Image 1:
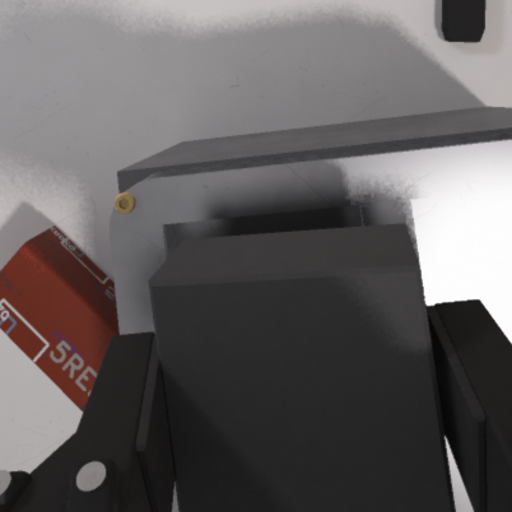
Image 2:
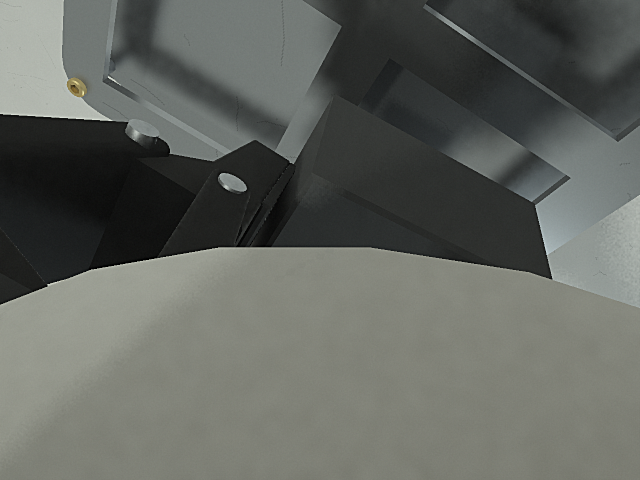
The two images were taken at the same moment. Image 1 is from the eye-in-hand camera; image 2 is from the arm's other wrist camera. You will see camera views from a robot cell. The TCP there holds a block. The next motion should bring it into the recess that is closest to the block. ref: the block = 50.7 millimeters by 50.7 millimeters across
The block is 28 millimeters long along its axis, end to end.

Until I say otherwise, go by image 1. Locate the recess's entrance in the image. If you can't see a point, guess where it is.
[272, 317]
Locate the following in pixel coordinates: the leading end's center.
[306, 341]
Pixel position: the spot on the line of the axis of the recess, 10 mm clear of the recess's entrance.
[271, 332]
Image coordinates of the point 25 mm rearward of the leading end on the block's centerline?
[297, 405]
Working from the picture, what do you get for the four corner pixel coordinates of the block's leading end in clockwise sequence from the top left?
[189, 241], [401, 226], [433, 450], [217, 448]
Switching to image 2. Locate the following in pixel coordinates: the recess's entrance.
[418, 188]
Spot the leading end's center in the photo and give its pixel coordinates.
[377, 221]
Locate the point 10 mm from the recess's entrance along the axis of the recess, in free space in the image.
[412, 212]
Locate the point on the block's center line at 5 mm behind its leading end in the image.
[375, 235]
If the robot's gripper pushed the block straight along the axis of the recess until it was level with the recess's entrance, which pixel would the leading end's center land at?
[391, 175]
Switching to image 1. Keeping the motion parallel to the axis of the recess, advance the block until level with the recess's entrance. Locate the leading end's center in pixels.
[303, 310]
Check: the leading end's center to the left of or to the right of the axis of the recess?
right
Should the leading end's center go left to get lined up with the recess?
yes
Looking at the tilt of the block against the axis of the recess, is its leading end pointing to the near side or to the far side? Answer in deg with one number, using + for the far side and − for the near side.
-4.0
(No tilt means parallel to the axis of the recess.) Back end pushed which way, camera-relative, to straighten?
Toward the camera.
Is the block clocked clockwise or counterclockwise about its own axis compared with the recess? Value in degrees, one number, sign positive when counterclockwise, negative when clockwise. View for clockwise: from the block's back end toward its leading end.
0.4
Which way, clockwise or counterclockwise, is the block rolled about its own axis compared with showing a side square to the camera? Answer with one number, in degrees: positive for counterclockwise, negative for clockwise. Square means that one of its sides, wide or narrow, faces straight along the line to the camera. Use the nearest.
15.7
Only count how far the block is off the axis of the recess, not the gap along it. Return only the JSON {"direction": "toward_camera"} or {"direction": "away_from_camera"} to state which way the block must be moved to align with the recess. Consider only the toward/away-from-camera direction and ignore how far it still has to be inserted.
{"direction": "away_from_camera"}
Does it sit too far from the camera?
No.
